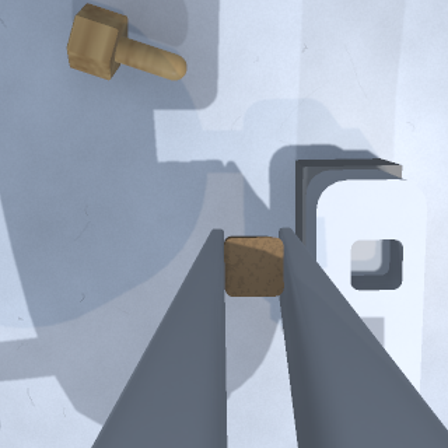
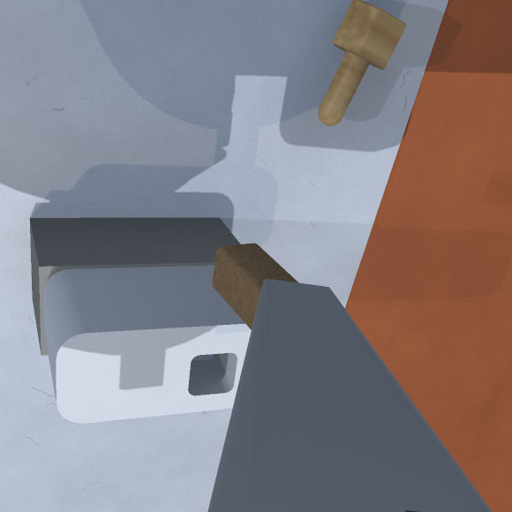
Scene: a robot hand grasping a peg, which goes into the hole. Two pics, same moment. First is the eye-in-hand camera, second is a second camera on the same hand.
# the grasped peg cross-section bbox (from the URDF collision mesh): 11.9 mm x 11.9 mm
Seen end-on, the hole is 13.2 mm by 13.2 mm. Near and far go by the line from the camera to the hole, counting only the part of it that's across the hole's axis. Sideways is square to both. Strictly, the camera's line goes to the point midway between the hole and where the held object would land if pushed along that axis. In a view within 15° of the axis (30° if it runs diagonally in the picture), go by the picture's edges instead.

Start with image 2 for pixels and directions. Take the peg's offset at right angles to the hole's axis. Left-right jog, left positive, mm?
20 mm
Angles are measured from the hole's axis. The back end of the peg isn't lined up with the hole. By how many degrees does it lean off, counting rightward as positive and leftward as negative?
+6°
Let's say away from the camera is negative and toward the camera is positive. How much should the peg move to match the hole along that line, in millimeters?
-27 mm
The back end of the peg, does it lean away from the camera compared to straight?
Yes
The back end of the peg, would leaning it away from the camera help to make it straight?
No
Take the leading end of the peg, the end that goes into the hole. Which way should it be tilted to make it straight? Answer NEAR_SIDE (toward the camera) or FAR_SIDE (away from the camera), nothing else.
FAR_SIDE
